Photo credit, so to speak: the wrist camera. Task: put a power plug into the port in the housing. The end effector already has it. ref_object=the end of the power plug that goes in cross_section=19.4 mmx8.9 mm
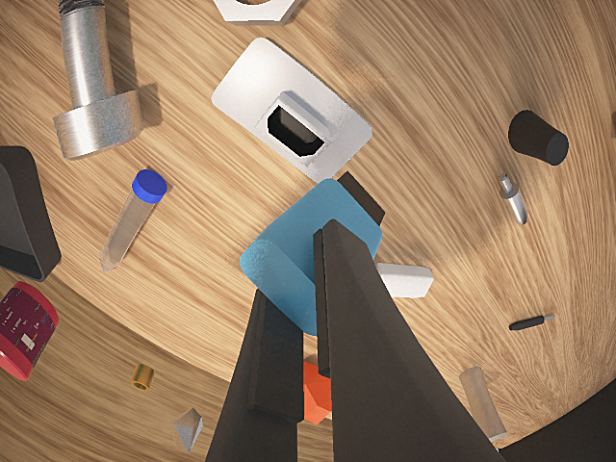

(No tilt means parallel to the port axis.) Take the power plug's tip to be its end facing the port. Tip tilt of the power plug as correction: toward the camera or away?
As correction, the tip should be tilted 10° toward the camera.
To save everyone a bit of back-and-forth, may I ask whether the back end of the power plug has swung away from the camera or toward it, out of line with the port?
Toward
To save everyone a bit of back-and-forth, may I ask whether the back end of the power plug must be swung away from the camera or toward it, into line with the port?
Away
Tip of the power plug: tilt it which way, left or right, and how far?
22° to the left
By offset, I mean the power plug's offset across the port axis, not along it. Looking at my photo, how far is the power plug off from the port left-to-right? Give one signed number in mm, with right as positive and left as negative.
+17.8 mm
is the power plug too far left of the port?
no
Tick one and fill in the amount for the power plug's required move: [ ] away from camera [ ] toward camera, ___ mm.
Toward camera, 25.0 mm
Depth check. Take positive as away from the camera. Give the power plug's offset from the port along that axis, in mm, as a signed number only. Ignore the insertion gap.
+25.0
